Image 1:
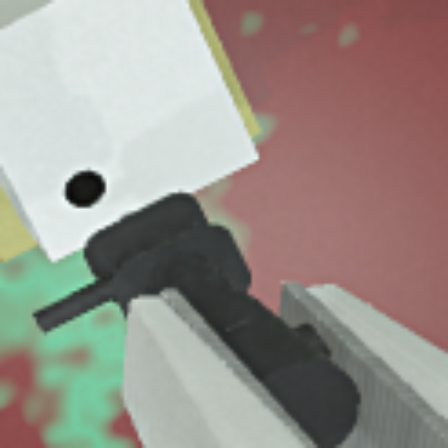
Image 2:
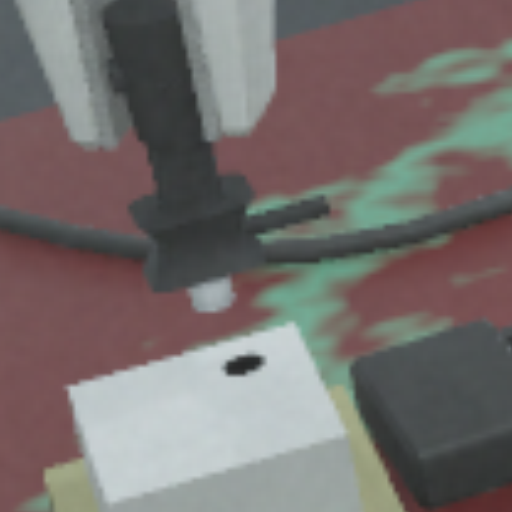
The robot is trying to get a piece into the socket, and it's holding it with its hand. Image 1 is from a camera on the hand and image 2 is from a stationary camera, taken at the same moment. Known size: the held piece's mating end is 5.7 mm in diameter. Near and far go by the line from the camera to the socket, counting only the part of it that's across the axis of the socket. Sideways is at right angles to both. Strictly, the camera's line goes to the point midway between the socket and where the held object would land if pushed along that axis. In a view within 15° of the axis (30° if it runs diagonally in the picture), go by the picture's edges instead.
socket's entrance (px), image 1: (85, 189)
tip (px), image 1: (131, 227)
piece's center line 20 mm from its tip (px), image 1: (195, 298)
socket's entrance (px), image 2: (243, 364)
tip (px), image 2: (213, 303)
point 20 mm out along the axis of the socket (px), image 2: (216, 238)
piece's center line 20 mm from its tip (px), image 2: (186, 175)
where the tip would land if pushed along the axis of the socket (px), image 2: (225, 359)
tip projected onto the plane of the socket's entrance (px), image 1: (106, 200)

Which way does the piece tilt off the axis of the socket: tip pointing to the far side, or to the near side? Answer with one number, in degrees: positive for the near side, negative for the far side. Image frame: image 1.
0

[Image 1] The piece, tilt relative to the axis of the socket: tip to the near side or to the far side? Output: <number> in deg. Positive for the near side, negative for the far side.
0

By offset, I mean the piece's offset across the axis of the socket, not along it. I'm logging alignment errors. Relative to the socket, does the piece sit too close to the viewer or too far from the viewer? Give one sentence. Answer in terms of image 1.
It sits too far from the viewer.

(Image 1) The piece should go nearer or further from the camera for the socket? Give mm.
Nearer, 3.6 mm.

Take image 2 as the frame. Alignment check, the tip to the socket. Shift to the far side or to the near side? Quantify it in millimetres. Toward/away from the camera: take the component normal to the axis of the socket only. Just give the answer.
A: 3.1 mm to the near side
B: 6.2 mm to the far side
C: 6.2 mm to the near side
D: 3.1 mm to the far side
A

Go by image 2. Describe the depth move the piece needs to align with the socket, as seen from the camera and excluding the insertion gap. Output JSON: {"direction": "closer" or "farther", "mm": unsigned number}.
{"direction": "closer", "mm": 3.1}

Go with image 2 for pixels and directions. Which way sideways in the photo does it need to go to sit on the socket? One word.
right

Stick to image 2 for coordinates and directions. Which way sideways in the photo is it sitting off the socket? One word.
left
